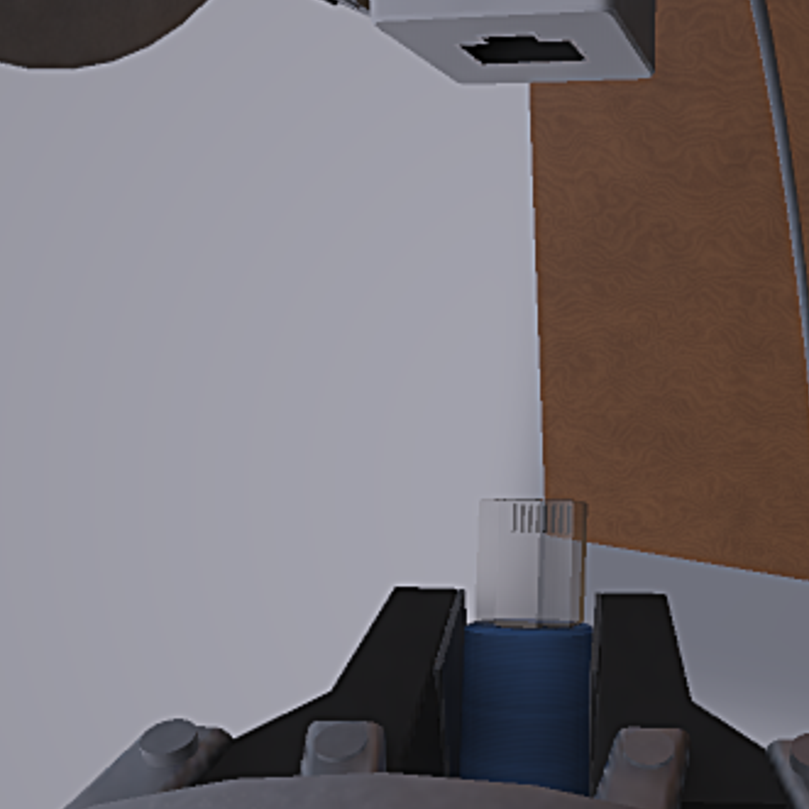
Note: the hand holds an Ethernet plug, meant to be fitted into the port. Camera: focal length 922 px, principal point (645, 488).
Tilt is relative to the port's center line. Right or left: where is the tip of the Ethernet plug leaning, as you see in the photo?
right

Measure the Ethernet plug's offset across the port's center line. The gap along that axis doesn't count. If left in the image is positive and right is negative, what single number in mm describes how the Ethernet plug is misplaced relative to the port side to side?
-0.9 mm

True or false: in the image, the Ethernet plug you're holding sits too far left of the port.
False

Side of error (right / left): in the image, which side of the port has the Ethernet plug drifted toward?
Right

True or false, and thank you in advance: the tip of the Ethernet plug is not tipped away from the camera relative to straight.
False

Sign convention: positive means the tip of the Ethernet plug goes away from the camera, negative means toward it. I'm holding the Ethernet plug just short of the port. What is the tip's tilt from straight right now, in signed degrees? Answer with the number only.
12

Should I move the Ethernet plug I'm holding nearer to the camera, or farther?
I should move it nearer.

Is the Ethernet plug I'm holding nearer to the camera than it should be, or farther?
It's farther than it should be.
